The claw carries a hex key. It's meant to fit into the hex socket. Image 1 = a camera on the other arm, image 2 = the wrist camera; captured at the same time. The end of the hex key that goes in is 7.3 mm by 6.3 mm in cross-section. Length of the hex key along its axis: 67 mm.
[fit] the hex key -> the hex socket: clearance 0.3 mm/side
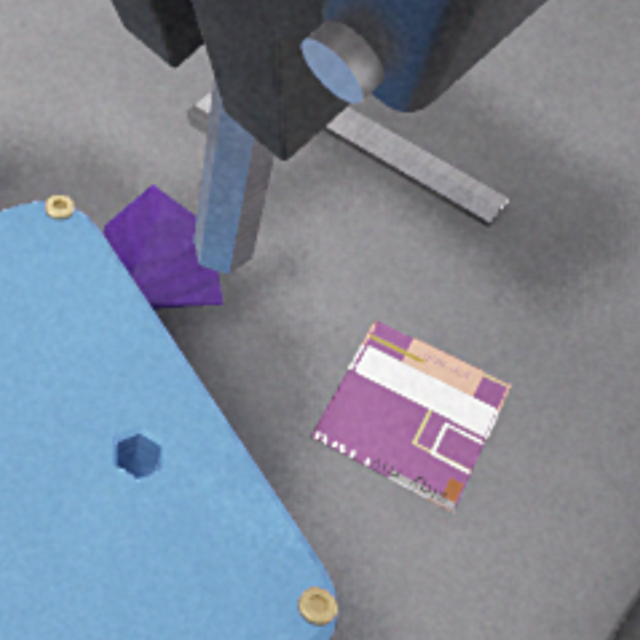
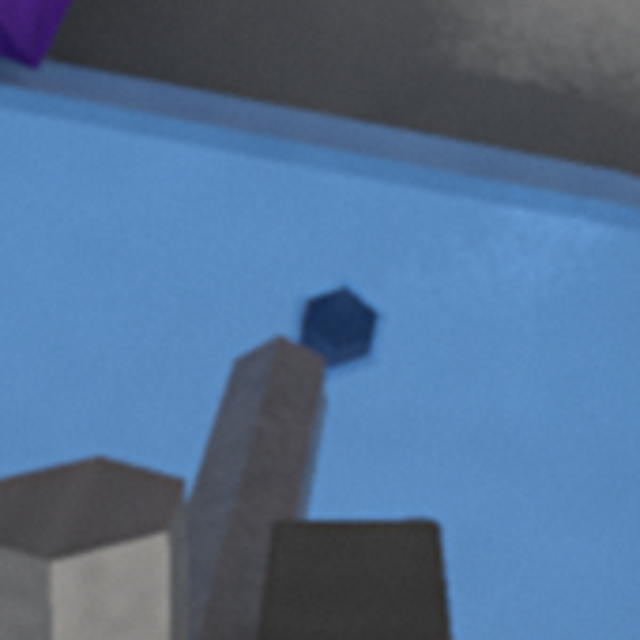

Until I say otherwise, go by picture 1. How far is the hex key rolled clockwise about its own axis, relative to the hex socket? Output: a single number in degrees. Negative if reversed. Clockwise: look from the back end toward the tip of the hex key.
-11

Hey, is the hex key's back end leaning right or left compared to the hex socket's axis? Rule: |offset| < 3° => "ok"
Left

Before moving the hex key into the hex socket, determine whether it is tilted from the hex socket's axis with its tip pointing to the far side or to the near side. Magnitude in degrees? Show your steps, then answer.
If it were straight, the hex key would be seen about 42° from end-on
It's seen about 35° from end-on
Its back end leans 42 - 35 = 7° to the near side, so its tip points to the far side
So: Far side, 7°

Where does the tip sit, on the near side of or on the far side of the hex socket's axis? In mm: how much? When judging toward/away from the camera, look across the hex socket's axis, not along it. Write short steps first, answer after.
Picture 1: tip at (222, 251), hex socket at (140, 453)
Picture 2: tip at (281, 382), hex socket at (337, 329)
Let g be the gap along the axis, d the offset away from picture 1's camera, and s the offset to the right in picture 1
s ≈ 3.1 mm
In picture 1 it looks 26.0 mm out along the axis: 0.5 g + 0.87 d - 0.02 s = 26.0
In picture 2 it looks 4.6 mm out along the axis: 0.23 g - 0.56 d - 0.8 s = 4.6
Solving: g = 43.2 mm, d = 5.1 mm
So: Far side, 5.1 mm

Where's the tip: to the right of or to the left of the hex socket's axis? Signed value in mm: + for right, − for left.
+3.1
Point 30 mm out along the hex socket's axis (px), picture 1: (170, 340)
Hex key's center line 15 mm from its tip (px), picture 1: (235, 172)
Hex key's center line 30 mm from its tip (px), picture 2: (224, 609)
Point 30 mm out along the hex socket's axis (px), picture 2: (306, 416)
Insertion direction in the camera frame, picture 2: [-0.03, 0.00, 1.00]
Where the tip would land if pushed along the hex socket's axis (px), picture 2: (332, 264)
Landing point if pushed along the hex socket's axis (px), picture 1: (167, 431)
